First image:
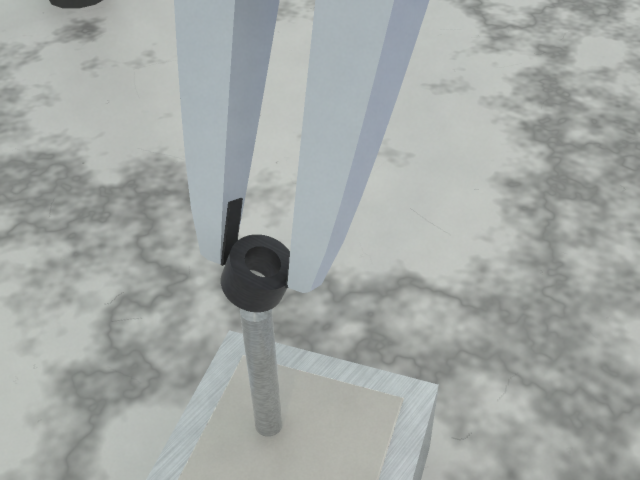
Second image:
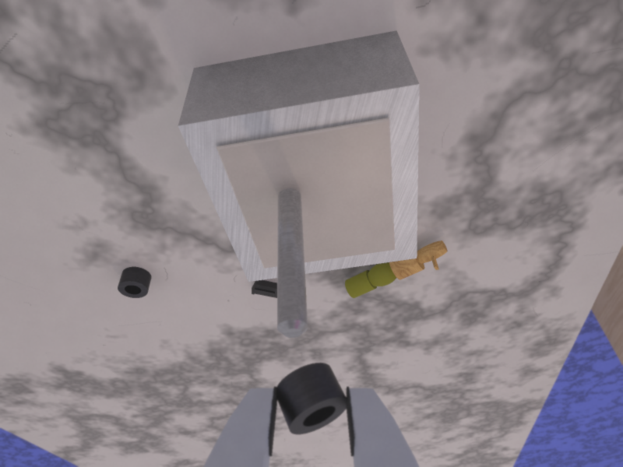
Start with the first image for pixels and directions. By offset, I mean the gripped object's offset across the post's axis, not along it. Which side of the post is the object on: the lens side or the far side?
the lens side
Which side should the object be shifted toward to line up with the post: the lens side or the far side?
the far side
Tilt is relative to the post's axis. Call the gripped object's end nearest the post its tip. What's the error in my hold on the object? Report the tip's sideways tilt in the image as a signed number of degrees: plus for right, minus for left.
-18°
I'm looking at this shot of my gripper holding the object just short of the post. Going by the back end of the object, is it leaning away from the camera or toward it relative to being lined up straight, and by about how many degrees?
Toward the camera, 12°
